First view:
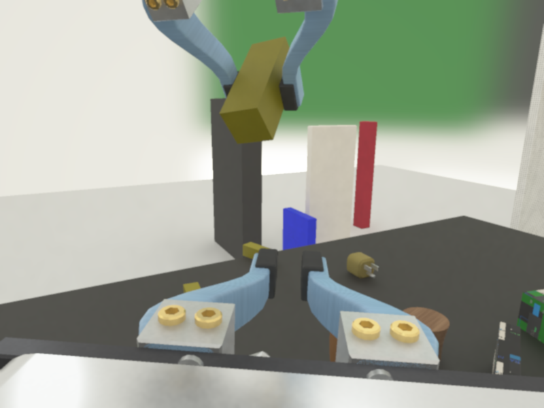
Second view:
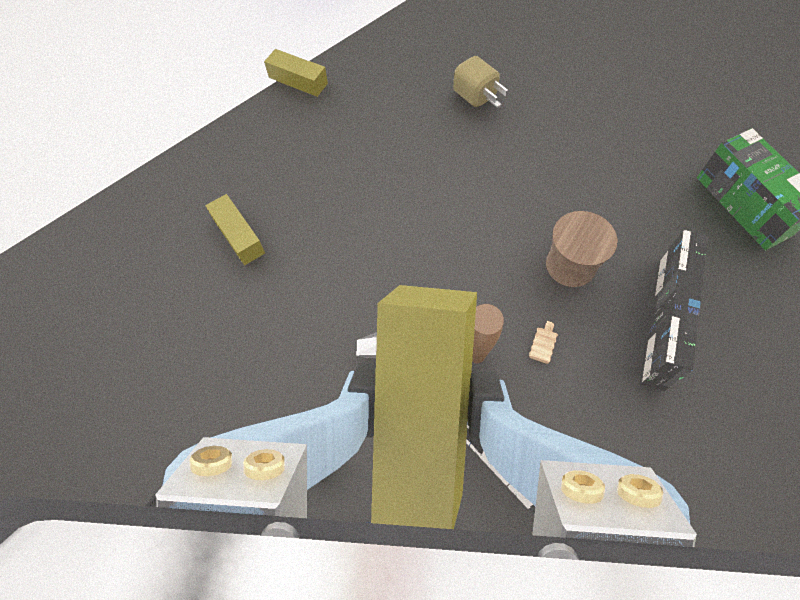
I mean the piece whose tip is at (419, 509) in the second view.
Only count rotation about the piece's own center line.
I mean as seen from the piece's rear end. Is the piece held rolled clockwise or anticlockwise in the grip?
clockwise
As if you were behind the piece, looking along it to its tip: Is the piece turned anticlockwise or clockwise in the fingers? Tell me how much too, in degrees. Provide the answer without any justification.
clockwise, 10.5 degrees
